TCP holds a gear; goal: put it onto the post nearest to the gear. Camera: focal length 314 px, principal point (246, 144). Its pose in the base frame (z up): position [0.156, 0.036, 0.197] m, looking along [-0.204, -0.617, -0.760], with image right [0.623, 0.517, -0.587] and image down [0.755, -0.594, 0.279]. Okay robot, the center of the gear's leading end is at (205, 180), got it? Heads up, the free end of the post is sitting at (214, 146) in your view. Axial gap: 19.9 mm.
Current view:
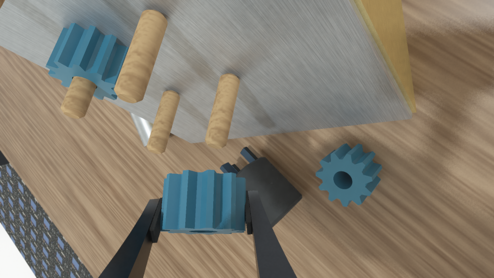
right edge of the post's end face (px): (221, 147)
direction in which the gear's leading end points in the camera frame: [0.00, -0.94, 0.34]
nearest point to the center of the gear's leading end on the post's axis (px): (205, 185)
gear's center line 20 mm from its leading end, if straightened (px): (194, 226)
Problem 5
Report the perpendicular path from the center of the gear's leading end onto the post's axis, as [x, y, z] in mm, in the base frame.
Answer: [-0.4, -9.8, -6.6]
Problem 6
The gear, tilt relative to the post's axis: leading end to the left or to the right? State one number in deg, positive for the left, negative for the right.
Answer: 10
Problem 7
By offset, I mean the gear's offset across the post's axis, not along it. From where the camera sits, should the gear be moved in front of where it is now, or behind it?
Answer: behind
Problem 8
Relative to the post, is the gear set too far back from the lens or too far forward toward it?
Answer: Too far forward toward the lens, 12 mm.
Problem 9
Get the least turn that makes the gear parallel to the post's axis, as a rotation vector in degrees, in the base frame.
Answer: [1, -8, -7]
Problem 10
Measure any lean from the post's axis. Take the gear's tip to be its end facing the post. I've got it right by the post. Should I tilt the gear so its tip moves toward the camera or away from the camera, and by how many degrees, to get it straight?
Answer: Tip toward the camera, 2°
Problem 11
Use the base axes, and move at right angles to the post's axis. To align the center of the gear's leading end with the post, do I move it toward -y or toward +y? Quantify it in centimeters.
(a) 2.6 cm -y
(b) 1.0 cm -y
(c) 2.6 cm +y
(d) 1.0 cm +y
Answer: b
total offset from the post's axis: 1.2 cm
